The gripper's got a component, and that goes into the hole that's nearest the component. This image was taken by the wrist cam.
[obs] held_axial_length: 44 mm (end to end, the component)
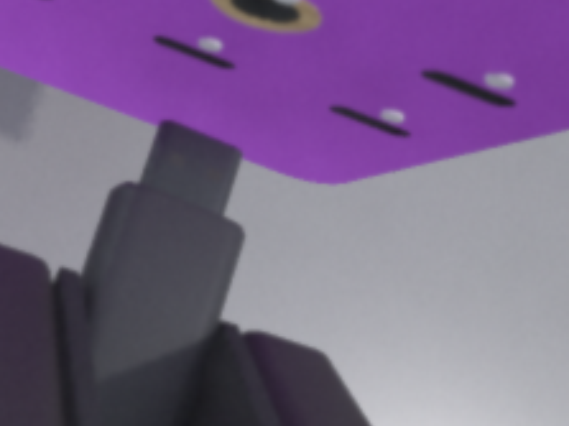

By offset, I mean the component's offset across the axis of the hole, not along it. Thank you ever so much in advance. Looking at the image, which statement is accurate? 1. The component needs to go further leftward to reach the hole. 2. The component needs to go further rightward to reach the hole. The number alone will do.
1
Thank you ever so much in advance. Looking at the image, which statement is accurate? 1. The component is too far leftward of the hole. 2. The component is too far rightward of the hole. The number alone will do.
2
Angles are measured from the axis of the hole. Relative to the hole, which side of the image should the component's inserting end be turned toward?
Left
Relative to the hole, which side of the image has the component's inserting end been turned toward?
Right
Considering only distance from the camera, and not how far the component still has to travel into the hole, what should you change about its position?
Move it farther from the camera
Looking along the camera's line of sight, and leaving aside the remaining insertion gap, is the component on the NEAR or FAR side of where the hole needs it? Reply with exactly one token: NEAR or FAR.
NEAR
